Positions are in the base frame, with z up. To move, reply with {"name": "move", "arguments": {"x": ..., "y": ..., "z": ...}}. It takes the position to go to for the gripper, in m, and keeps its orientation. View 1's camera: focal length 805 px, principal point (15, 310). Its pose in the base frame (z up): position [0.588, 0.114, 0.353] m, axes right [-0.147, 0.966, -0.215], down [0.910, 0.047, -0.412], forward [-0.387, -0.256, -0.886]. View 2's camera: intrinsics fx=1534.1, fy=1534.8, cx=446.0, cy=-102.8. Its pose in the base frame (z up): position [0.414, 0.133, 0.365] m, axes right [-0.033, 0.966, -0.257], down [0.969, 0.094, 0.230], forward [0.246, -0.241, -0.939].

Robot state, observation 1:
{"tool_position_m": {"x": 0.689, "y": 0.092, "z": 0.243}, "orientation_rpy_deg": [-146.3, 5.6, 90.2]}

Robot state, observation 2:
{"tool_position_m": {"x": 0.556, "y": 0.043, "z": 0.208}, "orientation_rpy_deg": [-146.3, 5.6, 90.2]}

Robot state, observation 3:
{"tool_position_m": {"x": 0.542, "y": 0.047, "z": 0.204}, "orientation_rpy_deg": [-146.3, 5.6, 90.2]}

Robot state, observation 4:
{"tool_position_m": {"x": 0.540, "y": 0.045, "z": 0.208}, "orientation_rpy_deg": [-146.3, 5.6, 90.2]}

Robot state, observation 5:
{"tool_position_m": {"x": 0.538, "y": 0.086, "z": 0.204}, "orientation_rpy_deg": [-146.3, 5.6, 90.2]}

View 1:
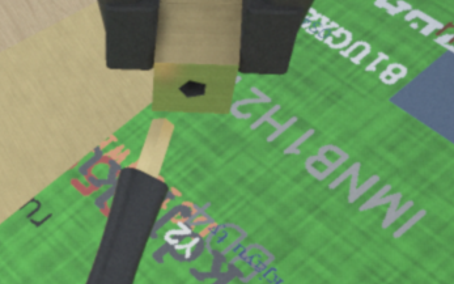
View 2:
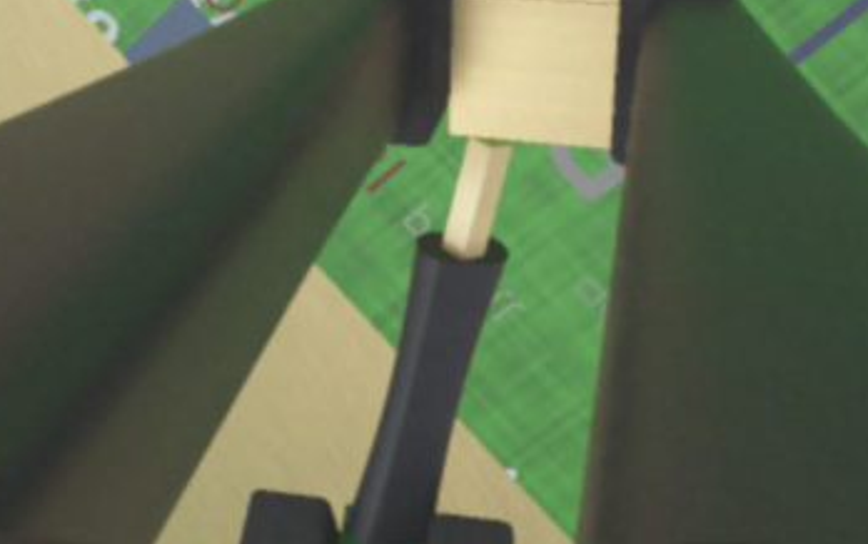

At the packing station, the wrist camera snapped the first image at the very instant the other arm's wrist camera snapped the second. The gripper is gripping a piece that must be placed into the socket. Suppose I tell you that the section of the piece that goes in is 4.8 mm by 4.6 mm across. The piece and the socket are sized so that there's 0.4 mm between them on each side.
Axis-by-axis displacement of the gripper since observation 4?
{"x": -0.002, "y": 0.041, "z": -0.004}

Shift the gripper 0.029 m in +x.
{"name": "move", "arguments": {"x": 0.567, "y": 0.086, "z": 0.204}}

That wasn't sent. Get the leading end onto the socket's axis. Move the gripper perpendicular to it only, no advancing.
{"name": "move", "arguments": {"x": 0.538, "y": 0.092, "z": 0.208}}

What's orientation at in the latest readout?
[-146.3, 5.6, 90.2]
